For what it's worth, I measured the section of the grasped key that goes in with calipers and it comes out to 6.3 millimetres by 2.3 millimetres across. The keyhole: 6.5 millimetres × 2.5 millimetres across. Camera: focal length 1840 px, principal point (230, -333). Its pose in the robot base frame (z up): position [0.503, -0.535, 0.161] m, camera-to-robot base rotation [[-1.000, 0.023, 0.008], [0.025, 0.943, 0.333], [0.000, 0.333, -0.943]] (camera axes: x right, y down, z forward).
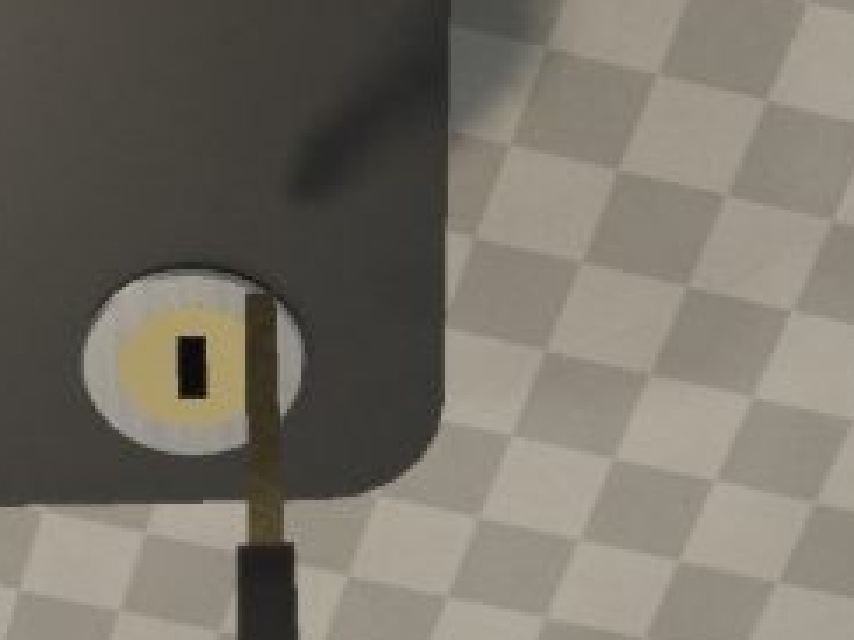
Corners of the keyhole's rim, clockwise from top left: (175, 335), (206, 334), (208, 398), (178, 399)

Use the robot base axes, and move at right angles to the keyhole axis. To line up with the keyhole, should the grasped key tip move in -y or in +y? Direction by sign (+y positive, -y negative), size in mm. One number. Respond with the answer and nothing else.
+12.4
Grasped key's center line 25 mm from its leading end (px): (266, 559)
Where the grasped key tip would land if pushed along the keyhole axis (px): (258, 240)

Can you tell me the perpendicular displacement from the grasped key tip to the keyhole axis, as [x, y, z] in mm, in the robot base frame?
[5.7, 12.4, 0.0]

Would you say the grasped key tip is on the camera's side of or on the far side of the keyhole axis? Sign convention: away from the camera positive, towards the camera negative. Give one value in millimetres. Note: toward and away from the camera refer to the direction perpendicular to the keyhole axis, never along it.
-12.5

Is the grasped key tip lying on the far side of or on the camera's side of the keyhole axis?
Camera's side
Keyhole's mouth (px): (192, 367)
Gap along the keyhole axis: 7.6 mm

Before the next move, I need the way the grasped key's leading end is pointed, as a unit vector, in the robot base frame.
[0.00, 0.00, -1.00]
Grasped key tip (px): (260, 302)
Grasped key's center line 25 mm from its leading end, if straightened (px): (266, 559)
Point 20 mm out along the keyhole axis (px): (187, 557)

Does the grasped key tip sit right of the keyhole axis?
Yes

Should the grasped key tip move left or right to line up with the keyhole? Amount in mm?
Left, 5.4 mm
